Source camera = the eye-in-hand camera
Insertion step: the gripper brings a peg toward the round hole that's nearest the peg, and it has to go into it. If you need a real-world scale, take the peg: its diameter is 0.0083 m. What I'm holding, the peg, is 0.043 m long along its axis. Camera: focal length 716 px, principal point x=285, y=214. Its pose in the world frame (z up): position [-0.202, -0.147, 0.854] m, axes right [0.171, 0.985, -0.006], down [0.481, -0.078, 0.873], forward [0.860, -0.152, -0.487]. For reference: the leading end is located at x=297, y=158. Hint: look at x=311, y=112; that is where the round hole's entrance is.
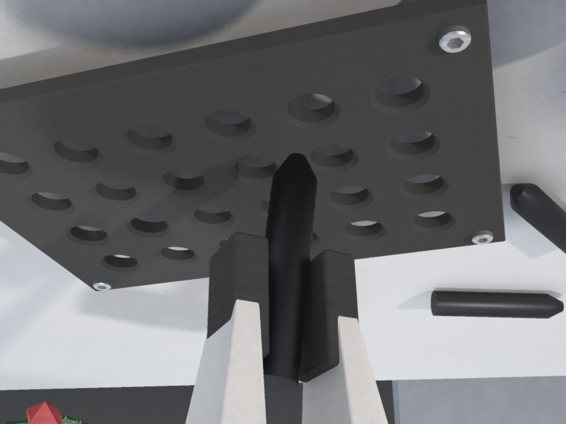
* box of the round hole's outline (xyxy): [287, 97, 335, 126]
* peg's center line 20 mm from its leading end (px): x=286, y=253
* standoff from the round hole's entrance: 7.6 mm
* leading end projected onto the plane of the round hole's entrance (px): x=297, y=125
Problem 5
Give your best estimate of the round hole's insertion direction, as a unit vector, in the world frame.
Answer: [0.00, 0.00, -1.00]
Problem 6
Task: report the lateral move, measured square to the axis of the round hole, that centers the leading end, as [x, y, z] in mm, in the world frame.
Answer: [-3.7, 3.2, 0.0]
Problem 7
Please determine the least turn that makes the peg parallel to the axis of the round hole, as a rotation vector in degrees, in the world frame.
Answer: [-5, 3, 0]
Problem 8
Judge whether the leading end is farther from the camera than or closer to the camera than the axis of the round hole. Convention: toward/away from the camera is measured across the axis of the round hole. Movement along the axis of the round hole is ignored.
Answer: farther
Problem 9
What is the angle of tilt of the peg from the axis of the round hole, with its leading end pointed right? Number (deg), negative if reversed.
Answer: 5
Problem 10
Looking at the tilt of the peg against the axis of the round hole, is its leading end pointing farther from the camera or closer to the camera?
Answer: farther
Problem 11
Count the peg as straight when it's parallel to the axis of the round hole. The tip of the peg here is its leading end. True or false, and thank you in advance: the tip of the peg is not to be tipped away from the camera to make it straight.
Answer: True
